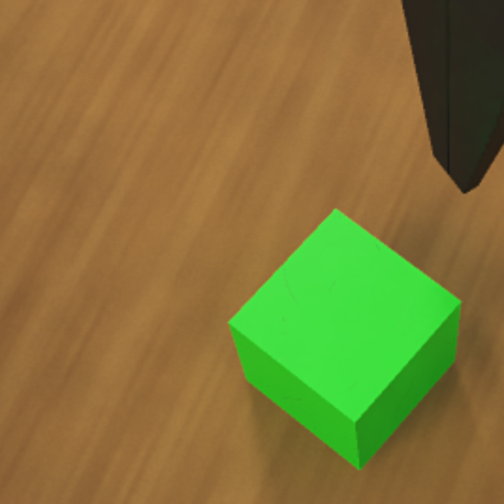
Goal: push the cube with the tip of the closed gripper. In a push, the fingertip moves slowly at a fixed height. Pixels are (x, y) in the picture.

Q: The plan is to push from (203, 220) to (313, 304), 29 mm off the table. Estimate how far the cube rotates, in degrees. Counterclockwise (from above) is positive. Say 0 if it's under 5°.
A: 0
